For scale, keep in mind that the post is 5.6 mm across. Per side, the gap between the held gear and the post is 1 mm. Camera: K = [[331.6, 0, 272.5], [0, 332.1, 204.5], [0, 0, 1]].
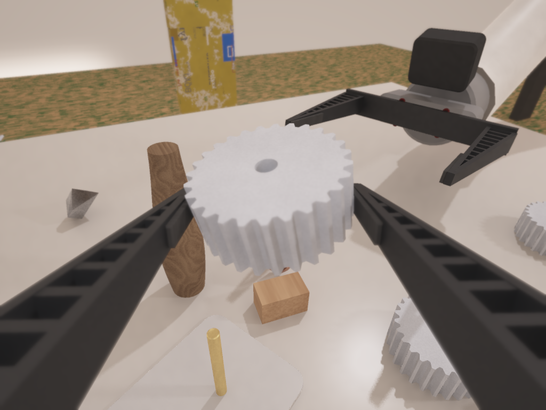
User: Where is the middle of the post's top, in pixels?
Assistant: (213, 333)
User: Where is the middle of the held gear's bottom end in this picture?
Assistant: (277, 214)
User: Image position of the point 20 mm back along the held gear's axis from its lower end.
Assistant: (266, 169)
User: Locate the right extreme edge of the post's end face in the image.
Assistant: (218, 332)
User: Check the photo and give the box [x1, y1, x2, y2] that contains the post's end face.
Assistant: [207, 328, 218, 338]
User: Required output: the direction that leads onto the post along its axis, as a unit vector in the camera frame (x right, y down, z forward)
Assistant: [-0.02, 0.82, 0.58]
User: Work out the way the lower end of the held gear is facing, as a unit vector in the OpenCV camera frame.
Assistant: [0.17, 0.74, 0.65]
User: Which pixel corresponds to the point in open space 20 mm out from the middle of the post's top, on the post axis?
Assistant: (208, 302)
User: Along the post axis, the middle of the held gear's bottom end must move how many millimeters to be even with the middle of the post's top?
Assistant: 55 mm
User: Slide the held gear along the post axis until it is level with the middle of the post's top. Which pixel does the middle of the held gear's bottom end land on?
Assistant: (274, 311)
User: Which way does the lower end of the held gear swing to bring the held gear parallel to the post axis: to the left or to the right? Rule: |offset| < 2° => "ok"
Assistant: left
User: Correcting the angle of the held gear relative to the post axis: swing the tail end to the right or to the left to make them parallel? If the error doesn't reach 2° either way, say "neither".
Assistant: right
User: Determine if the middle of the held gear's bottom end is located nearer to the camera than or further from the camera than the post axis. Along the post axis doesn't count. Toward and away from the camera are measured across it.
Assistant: further
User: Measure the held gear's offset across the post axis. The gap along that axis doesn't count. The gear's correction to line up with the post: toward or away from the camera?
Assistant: Toward
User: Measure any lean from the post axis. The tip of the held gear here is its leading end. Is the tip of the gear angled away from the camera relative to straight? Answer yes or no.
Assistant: yes
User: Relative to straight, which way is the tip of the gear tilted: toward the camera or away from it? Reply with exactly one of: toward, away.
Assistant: away
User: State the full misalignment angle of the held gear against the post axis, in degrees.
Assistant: 12°
